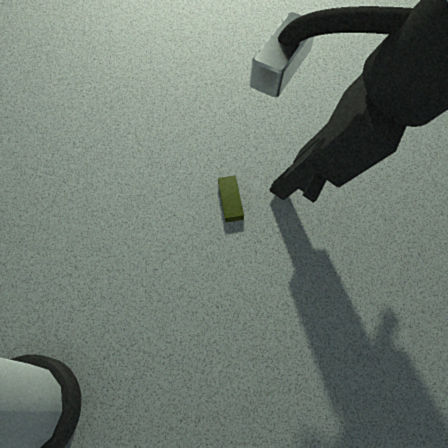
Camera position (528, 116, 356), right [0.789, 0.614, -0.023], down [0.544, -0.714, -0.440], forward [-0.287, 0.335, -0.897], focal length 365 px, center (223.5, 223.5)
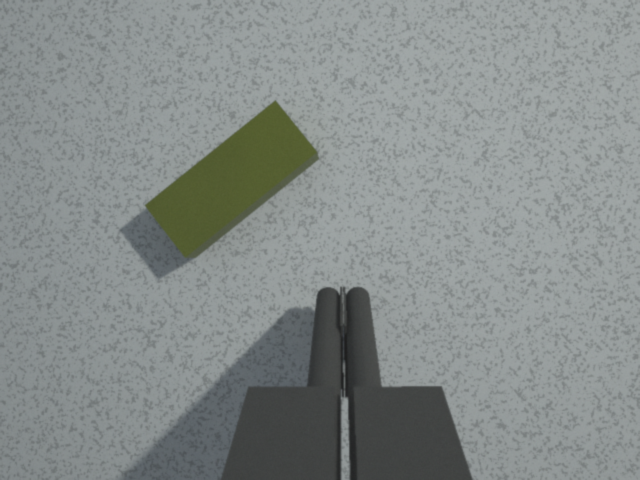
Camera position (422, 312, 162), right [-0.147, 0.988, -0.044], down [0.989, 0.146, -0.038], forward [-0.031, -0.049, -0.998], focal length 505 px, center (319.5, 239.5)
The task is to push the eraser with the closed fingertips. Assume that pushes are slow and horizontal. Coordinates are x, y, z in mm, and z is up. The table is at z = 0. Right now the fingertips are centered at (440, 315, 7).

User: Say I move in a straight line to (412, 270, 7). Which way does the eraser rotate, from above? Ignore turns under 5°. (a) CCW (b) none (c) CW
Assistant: c
